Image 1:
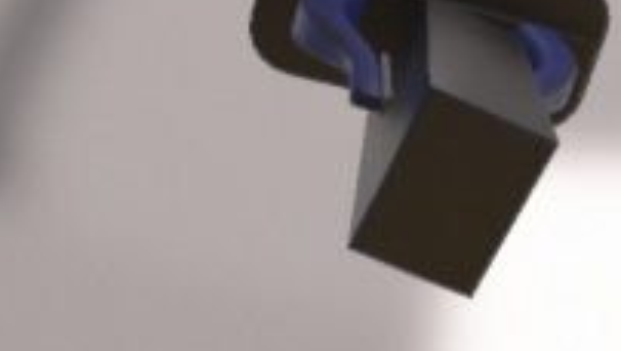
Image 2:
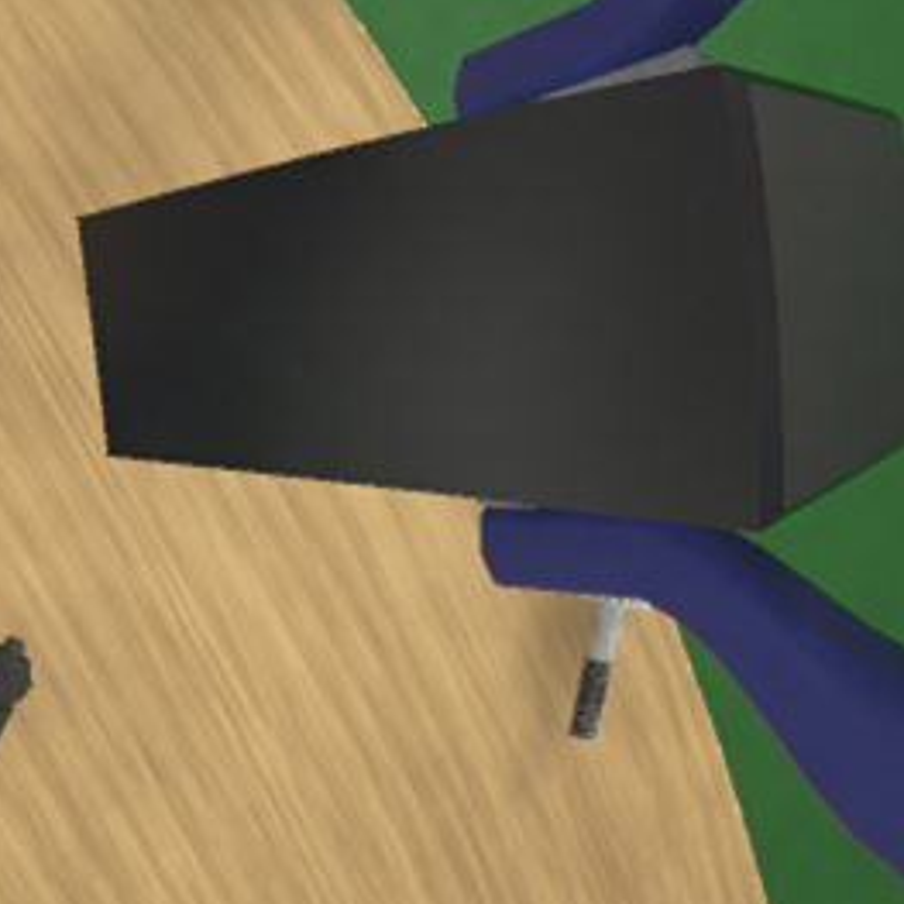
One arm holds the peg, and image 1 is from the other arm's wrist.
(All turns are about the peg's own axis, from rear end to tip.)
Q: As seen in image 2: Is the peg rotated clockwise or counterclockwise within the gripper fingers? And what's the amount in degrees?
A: 9.7° counterclockwise

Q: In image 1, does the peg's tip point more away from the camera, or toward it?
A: Toward

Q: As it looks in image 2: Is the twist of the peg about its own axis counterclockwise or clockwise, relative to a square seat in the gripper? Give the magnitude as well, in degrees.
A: 9.7° counterclockwise

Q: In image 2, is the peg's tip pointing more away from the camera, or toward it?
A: Away
